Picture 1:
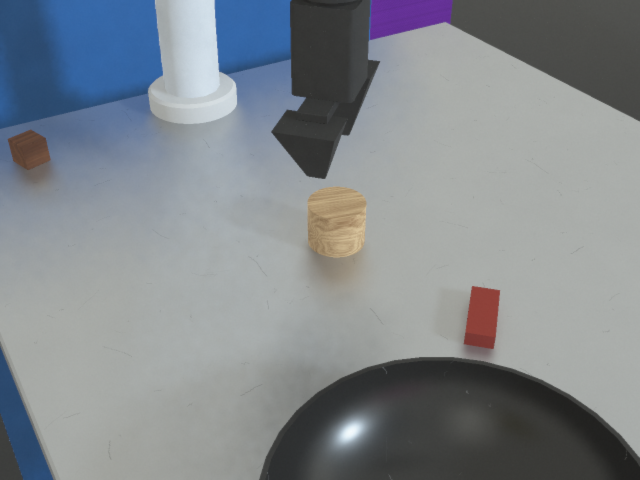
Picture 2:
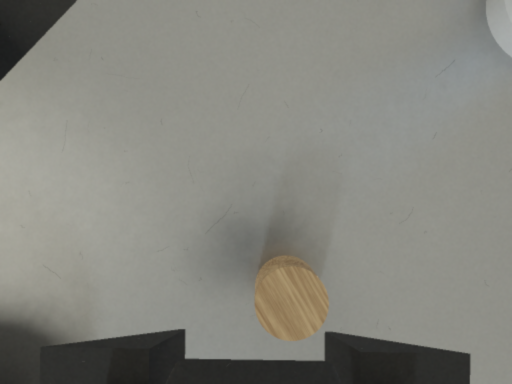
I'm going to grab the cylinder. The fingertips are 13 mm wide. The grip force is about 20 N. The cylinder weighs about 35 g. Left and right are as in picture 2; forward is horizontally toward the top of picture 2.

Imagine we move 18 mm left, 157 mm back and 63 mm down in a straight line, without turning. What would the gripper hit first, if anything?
Nothing
